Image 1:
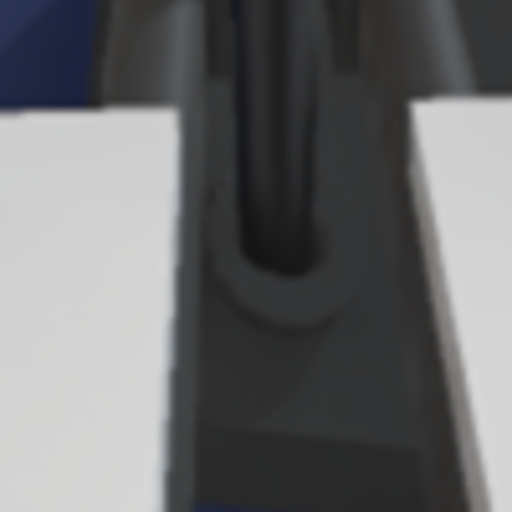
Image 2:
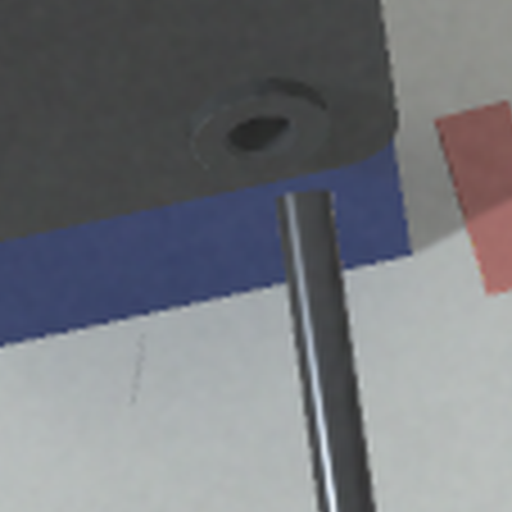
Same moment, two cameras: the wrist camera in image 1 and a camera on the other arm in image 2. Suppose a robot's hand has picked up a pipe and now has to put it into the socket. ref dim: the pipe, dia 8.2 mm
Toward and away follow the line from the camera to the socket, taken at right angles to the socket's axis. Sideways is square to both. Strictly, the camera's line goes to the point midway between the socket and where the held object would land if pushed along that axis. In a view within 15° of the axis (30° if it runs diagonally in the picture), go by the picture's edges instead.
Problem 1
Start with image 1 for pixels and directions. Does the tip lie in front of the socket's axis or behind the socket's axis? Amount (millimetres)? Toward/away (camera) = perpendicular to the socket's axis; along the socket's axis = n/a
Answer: in front, 6.4 mm
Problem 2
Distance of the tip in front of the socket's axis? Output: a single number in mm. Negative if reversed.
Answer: 6.4
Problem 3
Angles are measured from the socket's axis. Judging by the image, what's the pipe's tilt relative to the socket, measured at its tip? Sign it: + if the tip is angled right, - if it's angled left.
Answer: 20°
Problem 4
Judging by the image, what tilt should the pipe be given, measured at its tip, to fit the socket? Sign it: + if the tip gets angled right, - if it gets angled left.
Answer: -20°
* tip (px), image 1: (275, 237)
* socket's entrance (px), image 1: (288, 237)
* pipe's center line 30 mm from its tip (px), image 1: (275, 80)
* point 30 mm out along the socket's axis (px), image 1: (403, 119)
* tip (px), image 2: (303, 195)
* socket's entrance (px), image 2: (261, 138)
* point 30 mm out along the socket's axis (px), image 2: (299, 319)
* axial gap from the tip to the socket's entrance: 7.8 mm
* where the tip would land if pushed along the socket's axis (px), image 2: (293, 150)
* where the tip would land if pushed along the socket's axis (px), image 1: (248, 265)
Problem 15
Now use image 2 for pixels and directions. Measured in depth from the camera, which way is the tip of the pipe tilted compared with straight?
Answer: Toward the camera
